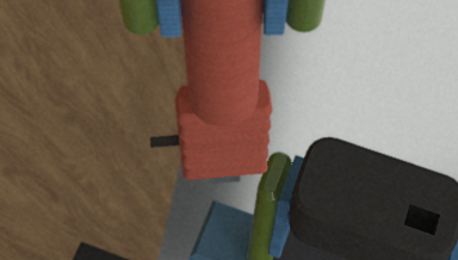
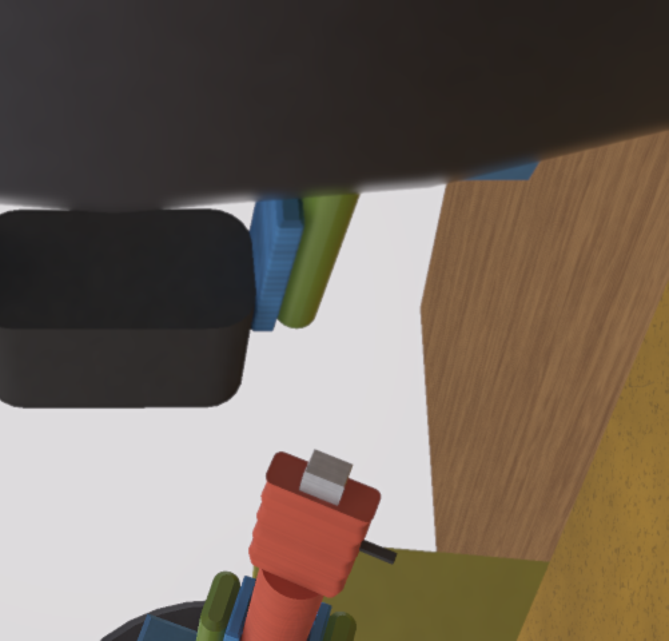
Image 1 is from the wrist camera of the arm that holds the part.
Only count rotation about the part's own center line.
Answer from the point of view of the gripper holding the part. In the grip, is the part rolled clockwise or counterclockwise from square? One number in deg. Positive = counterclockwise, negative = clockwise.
4

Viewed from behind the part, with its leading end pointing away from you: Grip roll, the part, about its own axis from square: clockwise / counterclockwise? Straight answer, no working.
Counterclockwise

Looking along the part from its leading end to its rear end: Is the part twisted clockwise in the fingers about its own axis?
Yes

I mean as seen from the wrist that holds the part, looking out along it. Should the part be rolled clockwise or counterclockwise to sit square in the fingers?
Clockwise
